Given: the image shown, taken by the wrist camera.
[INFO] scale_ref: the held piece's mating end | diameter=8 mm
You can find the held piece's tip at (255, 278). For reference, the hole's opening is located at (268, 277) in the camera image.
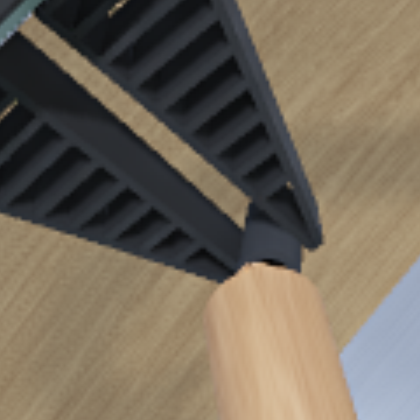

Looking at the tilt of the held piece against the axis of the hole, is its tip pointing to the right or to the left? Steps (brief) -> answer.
Tip at (255, 278)
30 mm back along its center line: (275, 367)
If it were straight, that would be at (244, 367)
The difference has a component of 30.4 px to the right
At about 5.74 px/mm, that's 30.4 / 5.74 = 5.3 mm
Its rear end leans asin(5.3 / 30) = 10° that way, so its tip points to the left
Answer: Left
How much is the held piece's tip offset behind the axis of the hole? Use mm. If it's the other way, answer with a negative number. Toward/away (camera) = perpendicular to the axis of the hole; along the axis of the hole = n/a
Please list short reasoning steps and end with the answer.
Tip at (255, 278), hole at (268, 277)
Gap along the axis ≈ 0.8 mm
Pushed straight in, it lands at (255, 276)
Its miss has a component of 0.0 px toward the viewer
Scale that way ≈ 4.27 px/mm
Offset = 0.0 / 4.27 = 0.0 mm
Answer: 0.0
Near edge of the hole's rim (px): (271, 259)
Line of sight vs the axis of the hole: 31°
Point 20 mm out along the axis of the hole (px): (263, 334)
